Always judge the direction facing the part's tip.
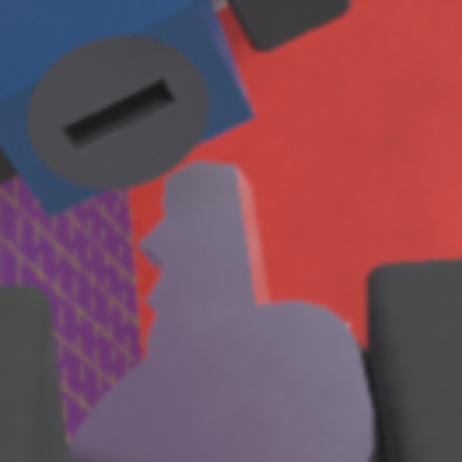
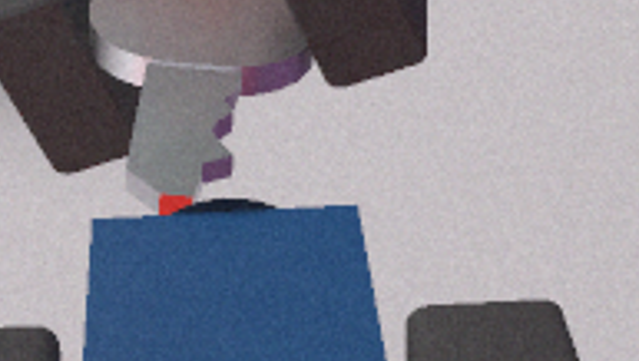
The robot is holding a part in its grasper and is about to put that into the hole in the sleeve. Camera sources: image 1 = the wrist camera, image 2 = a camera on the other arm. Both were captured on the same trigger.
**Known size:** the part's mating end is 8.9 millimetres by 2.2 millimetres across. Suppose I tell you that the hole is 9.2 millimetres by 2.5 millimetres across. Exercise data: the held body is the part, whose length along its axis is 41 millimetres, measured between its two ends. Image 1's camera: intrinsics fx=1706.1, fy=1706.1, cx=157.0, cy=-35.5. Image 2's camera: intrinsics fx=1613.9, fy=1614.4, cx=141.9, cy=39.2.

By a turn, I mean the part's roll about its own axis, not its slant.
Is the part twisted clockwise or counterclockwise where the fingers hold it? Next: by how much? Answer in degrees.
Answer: 28° clockwise

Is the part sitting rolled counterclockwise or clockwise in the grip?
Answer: Clockwise

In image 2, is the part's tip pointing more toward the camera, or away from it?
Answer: Toward

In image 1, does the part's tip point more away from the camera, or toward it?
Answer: Away
